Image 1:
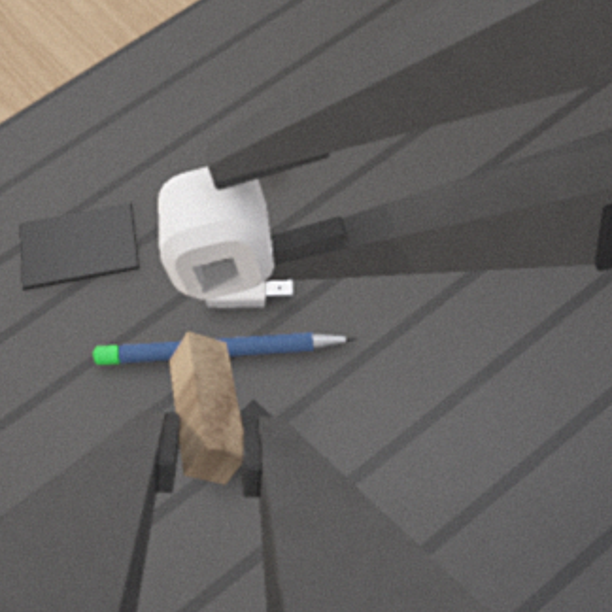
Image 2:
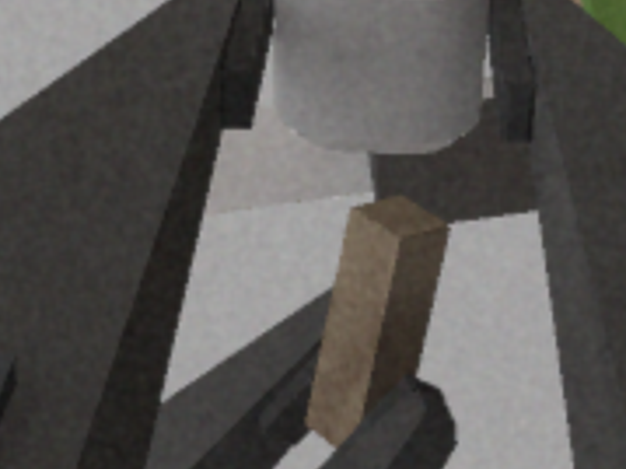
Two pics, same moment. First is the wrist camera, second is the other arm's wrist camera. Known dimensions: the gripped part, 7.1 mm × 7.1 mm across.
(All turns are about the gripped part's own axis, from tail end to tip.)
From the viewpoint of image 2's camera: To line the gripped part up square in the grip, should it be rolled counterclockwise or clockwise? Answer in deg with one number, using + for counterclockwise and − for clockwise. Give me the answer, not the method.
-25
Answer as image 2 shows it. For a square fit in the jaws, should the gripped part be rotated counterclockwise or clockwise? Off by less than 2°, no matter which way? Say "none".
Clockwise
